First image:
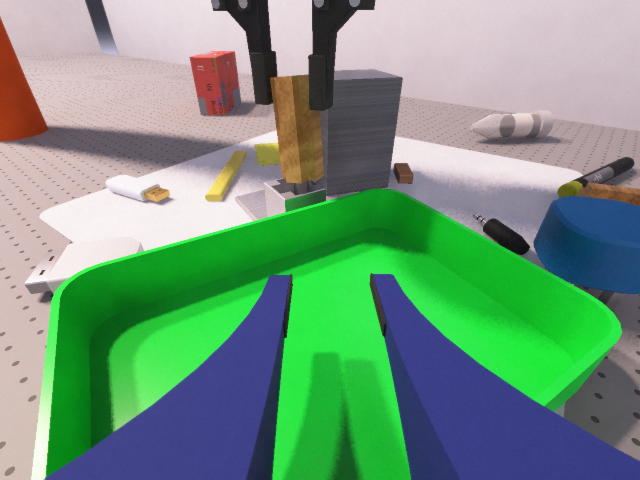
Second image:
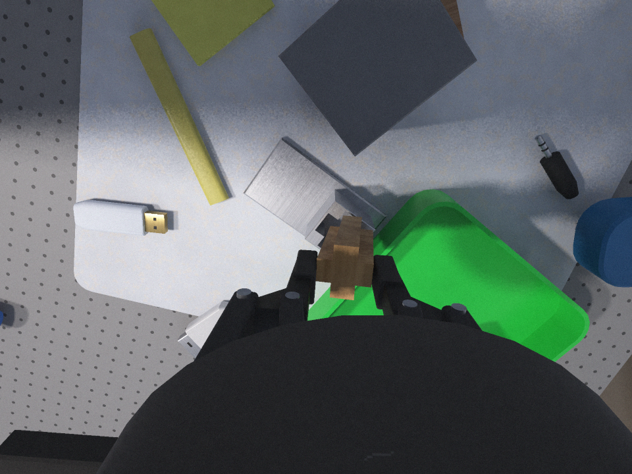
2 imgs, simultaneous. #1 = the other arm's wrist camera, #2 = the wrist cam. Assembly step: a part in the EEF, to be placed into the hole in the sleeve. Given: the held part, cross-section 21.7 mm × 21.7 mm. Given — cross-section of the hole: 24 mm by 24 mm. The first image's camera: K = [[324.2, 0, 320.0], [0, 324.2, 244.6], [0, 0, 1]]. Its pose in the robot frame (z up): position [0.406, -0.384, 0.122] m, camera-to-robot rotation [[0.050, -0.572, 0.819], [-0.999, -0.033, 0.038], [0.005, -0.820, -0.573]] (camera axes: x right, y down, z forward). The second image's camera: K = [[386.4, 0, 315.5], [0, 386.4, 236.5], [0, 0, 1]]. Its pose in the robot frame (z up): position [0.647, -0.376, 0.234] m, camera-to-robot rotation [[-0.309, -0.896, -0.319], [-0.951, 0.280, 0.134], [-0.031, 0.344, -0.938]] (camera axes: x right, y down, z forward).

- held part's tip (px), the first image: (303, 177)
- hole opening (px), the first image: (294, 185)
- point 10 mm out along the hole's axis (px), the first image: (293, 168)
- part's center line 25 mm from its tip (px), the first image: (298, 131)
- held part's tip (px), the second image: (350, 236)
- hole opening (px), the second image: (339, 234)
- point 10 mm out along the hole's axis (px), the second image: (340, 241)
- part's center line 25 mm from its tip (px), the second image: (347, 251)
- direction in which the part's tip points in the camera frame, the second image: [0.14, -0.27, 0.95]
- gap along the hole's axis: 5.5 mm
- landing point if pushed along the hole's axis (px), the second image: (350, 233)
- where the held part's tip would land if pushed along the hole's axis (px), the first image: (303, 186)
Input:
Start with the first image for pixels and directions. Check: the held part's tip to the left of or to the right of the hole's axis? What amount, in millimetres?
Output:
5.2 mm right
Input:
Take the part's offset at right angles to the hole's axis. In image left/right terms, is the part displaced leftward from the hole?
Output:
No
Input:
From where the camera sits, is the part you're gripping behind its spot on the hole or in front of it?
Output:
In front
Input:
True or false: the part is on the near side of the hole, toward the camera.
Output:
True
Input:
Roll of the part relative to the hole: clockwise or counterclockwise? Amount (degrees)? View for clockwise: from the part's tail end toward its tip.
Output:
33° counterclockwise
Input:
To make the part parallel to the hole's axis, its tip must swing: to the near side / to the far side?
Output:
far side
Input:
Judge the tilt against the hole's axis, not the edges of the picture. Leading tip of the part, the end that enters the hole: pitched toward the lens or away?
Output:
Toward the lens
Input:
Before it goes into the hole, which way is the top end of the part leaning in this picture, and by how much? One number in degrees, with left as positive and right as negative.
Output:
4°
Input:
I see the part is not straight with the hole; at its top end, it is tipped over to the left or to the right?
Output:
It is tipped to the left.
